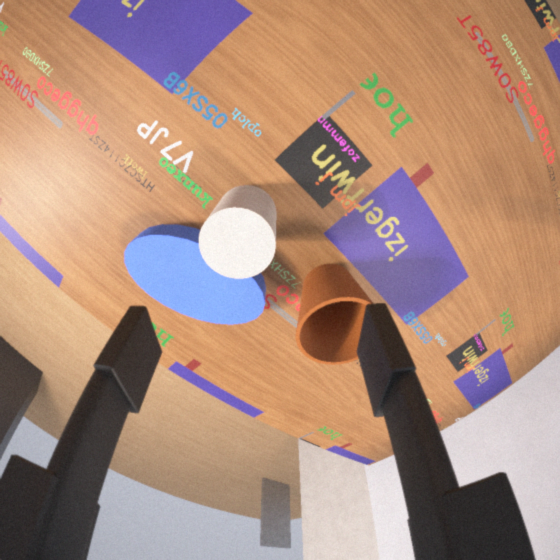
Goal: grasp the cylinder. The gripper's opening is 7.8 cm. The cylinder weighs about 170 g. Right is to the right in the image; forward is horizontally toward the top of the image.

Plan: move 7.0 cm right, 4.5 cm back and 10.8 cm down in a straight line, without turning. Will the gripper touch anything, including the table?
No.
